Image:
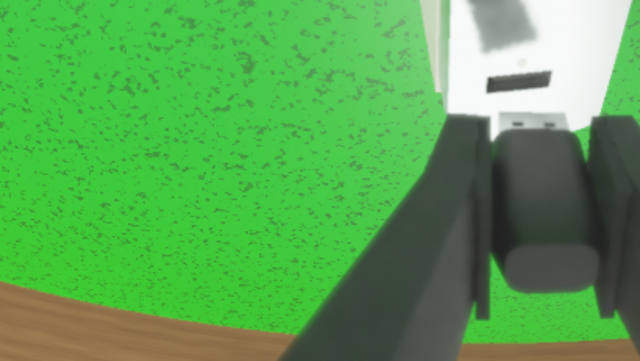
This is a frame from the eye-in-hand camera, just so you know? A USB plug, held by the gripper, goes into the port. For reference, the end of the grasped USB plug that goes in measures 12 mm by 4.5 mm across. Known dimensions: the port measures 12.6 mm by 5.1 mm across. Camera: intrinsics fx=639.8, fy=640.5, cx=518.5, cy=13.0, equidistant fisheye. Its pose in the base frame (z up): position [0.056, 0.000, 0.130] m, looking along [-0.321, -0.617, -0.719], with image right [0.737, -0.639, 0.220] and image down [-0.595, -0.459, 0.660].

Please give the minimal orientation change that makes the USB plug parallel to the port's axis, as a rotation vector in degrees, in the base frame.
[27, -11, 0]
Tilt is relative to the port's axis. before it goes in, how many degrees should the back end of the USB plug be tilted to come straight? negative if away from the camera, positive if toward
-29°
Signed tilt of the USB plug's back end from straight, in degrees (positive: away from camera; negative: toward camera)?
-29°
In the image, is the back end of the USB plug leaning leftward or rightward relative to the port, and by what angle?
Leftward, 4°
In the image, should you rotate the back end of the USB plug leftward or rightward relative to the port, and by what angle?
Rightward, 4°
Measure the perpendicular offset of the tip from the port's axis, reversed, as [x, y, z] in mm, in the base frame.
[-0.1, -0.1, 0.0]
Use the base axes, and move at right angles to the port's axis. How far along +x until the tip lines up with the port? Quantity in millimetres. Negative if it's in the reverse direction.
-0.1
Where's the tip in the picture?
(531, 122)
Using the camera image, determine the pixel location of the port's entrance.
(518, 82)
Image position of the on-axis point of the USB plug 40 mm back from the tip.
(550, 260)
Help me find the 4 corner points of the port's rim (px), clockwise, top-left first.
(486, 75), (553, 69), (549, 87), (484, 94)
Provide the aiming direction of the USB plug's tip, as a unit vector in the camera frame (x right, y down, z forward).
[-0.04, -0.27, 0.96]
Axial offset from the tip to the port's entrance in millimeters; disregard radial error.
9.8 mm
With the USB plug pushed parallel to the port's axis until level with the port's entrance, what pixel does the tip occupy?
(518, 81)
